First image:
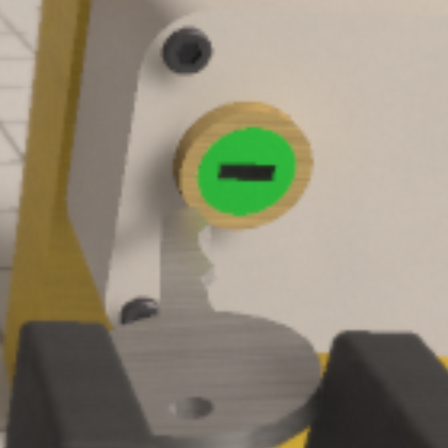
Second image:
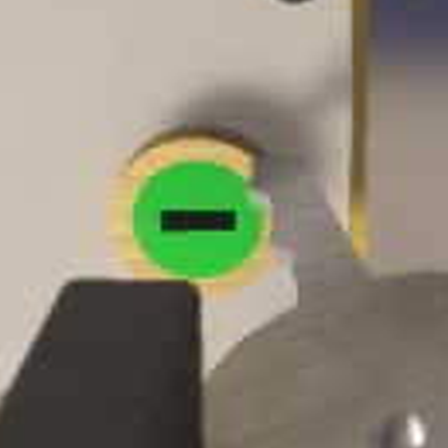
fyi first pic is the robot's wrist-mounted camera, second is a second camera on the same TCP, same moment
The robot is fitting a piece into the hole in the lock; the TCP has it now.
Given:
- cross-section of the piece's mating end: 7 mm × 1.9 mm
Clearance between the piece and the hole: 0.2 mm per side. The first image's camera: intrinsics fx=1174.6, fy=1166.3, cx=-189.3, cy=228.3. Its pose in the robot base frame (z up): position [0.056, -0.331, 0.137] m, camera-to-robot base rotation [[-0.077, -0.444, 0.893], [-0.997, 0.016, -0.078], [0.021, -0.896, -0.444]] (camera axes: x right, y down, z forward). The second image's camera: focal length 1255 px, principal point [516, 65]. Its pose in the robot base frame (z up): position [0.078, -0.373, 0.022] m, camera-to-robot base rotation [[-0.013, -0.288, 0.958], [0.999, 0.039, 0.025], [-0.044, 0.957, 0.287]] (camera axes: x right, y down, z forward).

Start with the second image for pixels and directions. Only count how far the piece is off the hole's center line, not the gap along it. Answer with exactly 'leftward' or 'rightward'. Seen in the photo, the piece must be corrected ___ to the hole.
leftward
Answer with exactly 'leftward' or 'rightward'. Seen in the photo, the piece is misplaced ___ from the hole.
rightward
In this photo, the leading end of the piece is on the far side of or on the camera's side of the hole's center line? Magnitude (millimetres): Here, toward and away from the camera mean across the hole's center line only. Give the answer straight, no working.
camera's side, 7.7 mm
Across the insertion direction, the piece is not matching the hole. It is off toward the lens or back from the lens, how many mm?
Toward the lens, 7.7 mm.
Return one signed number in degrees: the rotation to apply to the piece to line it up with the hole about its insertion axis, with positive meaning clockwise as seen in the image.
14
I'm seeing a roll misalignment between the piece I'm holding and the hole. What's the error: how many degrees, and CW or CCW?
14° CCW
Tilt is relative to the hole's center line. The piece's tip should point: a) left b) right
b
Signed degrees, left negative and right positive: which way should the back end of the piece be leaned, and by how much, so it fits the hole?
-14°
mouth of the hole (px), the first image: [246, 172]
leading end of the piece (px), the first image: [189, 213]
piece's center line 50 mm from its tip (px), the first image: [193, 417]
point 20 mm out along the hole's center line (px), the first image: [297, 239]
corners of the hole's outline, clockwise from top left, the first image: [220, 163], [276, 164], [272, 181], [216, 179]
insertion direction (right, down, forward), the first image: [0.03, -0.44, 0.90]
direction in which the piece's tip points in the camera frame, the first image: [0.27, -0.42, 0.87]
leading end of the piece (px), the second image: [264, 164]
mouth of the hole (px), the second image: [197, 220]
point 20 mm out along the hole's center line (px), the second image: [168, 315]
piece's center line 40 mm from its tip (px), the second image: [363, 367]
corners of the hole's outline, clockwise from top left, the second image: [159, 209], [235, 209], [235, 231], [160, 231]
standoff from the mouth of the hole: 0.5 mm
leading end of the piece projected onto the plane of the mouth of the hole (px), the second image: [265, 162]
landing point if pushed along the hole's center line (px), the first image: [188, 212]
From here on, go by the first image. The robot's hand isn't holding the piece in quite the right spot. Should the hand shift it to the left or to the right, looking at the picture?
It should shift it to the right.
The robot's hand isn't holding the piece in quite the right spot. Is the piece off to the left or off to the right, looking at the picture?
It's off to the left.
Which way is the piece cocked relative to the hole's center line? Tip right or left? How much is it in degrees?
right, 14°
